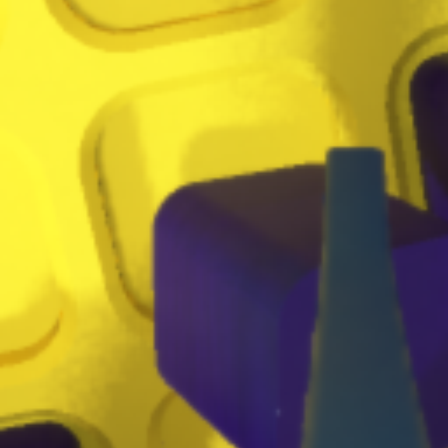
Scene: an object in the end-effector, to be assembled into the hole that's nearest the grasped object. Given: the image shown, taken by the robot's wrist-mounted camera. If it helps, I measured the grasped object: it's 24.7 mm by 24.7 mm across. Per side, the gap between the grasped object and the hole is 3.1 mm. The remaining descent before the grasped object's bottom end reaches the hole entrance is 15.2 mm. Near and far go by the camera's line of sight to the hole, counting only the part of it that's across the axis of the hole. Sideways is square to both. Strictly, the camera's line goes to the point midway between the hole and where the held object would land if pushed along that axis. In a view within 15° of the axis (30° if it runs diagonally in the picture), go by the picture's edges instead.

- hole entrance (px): (230, 207)
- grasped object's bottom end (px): (252, 276)
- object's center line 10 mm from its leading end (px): (301, 309)
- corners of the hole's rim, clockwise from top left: (82, 112), (330, 62), (368, 291), (135, 345)
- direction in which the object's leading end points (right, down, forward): [-0.58, -0.19, 0.79]
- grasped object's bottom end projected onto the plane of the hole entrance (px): (233, 235)
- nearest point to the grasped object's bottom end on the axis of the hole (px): (250, 245)
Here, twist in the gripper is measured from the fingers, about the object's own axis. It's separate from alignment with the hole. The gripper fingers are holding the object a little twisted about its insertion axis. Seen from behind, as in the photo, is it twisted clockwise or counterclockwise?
Clockwise
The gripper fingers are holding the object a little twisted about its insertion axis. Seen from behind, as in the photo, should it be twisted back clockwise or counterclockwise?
Counterclockwise
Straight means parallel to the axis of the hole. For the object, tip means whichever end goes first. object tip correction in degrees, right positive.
18
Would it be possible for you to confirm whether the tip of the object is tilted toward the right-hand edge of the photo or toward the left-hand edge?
It is tilted toward the left-hand edge.
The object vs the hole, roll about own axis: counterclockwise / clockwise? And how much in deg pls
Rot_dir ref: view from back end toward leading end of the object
clockwise, 10°
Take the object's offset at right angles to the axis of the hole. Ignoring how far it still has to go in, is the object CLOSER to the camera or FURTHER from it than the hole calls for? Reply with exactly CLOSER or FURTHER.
FURTHER
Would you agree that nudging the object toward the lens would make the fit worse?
No
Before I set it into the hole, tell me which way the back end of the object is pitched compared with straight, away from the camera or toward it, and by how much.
Away from the camera by 13°
